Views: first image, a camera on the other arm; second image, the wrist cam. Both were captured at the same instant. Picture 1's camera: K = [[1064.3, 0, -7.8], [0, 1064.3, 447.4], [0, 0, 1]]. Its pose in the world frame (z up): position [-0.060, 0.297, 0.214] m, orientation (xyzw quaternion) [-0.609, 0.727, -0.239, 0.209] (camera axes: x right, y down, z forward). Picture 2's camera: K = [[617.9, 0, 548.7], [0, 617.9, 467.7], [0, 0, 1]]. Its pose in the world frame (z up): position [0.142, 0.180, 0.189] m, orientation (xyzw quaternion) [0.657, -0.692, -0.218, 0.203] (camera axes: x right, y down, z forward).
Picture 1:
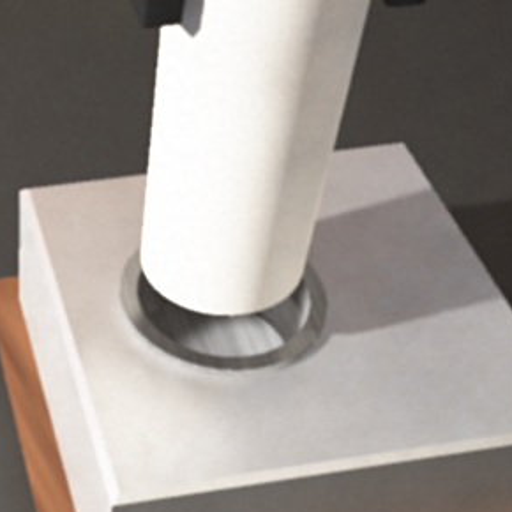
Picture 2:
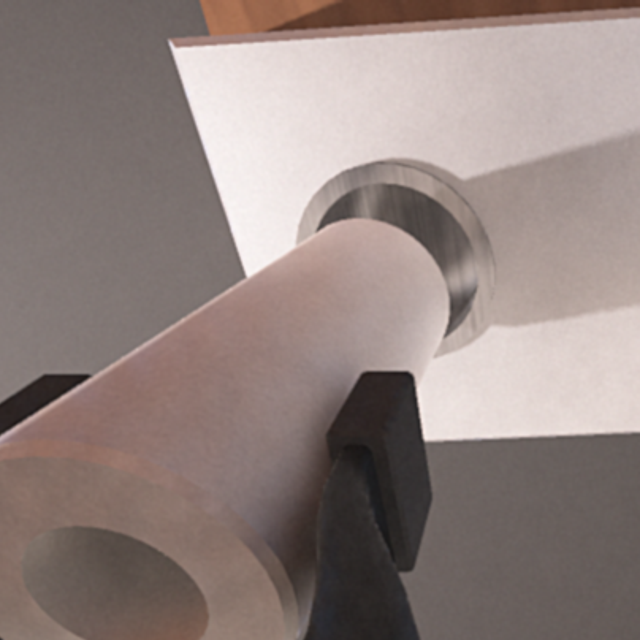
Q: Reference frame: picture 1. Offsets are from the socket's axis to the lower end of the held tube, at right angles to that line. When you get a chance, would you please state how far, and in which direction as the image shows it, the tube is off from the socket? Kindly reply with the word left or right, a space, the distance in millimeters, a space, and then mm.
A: left 2 mm

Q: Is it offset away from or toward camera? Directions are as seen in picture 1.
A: Toward

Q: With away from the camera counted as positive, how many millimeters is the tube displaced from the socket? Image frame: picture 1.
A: -3 mm

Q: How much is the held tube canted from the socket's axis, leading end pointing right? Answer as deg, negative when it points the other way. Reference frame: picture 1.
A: 2.1

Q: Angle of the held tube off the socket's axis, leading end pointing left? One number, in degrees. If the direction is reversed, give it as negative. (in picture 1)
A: -2.1
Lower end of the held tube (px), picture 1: (221, 258)
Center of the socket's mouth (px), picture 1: (222, 292)
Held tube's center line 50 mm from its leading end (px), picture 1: (258, 40)
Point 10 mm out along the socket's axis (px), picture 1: (230, 259)
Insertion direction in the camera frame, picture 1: [0.01, 0.60, 0.80]
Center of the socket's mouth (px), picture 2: (396, 271)
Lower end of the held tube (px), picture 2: (372, 300)
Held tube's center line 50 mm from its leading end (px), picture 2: (282, 404)
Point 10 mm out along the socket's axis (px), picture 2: (386, 285)
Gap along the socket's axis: 13 mm
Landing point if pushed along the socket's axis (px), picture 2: (385, 281)
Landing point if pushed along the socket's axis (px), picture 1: (212, 301)

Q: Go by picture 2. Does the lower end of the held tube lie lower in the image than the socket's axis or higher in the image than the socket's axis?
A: Lower

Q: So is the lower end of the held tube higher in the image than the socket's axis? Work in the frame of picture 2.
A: No
